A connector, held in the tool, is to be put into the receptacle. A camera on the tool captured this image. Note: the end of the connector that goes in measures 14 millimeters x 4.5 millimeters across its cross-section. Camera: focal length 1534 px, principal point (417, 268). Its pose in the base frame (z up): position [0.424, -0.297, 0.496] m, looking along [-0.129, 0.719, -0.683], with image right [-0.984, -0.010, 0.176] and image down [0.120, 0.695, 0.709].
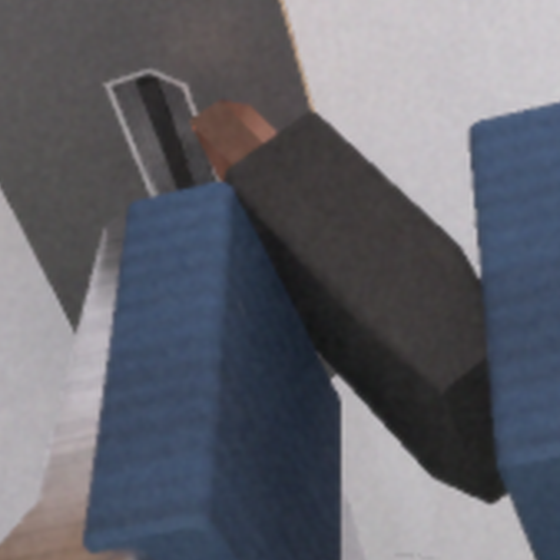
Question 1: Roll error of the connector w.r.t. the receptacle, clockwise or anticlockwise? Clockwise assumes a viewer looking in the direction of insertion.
anticlockwise
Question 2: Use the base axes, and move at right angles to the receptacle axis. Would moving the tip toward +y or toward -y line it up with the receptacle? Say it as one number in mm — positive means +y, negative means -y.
-1.4
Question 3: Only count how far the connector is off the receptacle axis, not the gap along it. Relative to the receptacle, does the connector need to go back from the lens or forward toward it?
Forward toward the lens, 2.1 mm.
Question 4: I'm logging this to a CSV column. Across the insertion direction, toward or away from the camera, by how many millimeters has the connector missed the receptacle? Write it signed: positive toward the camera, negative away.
-2.1
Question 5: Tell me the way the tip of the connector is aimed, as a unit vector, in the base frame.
[0.42, 0.05, -0.91]
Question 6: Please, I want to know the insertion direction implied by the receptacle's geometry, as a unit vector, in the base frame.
[0.13, 0.02, -0.99]
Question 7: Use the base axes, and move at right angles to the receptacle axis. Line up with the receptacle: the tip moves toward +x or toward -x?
+x
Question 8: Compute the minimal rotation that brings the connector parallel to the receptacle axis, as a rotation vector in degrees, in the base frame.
[-2, 17, 0]
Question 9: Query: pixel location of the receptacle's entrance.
(170, 147)
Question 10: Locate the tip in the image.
(244, 164)
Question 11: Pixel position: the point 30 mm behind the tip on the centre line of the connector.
(485, 410)
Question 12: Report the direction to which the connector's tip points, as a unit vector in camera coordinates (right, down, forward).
[-0.57, -0.55, 0.60]
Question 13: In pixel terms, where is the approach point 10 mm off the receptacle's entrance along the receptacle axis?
(198, 235)
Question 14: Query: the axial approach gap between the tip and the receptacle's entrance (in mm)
2.0 mm
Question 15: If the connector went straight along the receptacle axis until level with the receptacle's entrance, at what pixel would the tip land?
(238, 147)
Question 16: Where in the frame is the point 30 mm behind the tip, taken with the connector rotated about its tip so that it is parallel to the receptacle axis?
(356, 469)
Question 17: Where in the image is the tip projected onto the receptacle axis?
(175, 164)
